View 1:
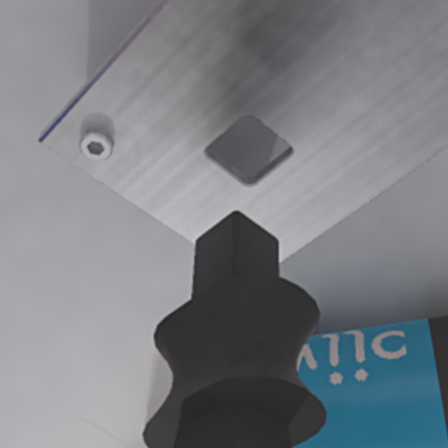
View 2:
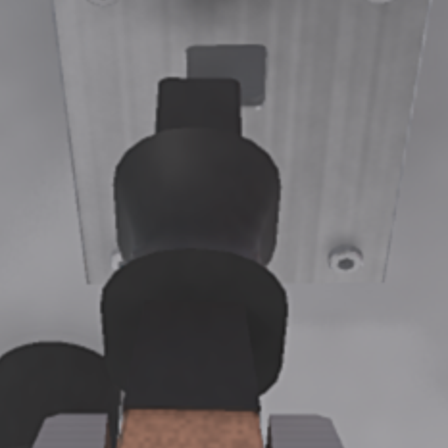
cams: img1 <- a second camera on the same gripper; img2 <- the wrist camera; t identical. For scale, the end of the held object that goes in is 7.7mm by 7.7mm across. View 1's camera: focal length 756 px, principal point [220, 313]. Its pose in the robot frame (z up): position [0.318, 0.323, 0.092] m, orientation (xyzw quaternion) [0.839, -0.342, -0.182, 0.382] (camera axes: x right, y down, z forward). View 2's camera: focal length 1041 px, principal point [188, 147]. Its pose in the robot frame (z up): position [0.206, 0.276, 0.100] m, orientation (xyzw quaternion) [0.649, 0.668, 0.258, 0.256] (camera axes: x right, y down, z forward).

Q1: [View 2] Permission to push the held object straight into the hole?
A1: Not yet. Shift the held object 2.8 mm right and 4.8 mm farther from the camera. Then push it straight in.
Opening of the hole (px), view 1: [248, 152]
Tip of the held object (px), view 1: [237, 239]
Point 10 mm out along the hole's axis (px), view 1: [247, 205]
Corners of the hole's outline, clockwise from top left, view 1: [202, 152], [247, 112], [295, 151], [249, 188]
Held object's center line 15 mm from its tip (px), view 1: [234, 335]
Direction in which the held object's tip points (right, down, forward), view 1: [0.03, -0.77, 0.63]
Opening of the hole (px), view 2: [226, 78]
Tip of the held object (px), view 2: [199, 107]
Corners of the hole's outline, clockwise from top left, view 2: [185, 46], [267, 46], [264, 108], [187, 109]
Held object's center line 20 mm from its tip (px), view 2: [195, 267]
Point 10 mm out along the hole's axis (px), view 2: [228, 142]
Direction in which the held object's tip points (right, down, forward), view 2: [0.02, -0.68, 0.74]
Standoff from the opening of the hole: 10.3 mm
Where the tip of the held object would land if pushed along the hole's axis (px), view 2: [199, 42]
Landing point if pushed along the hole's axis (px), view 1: [239, 184]
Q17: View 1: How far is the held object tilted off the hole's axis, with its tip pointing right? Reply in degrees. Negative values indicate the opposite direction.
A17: -1
